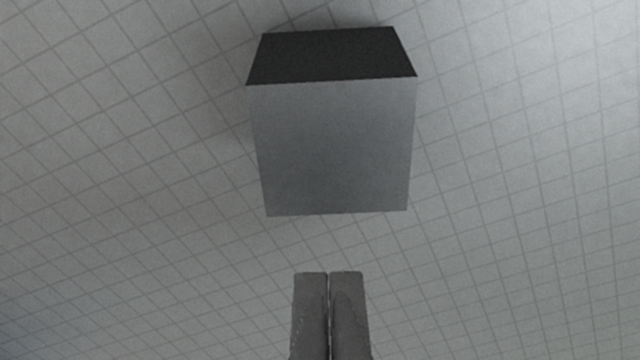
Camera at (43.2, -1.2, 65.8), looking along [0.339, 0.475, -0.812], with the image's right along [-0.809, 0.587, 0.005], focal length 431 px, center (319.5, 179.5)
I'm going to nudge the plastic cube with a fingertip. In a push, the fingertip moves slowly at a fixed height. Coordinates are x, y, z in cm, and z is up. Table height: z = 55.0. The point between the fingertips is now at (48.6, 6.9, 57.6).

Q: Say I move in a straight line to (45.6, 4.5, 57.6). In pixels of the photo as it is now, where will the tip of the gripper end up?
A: (376, 183)

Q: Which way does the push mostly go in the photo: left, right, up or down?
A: up

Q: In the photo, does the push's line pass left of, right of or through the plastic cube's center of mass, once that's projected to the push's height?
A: Right of it

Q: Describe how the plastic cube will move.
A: It slides, and turns counterclockwise by about 10° (seen from above).
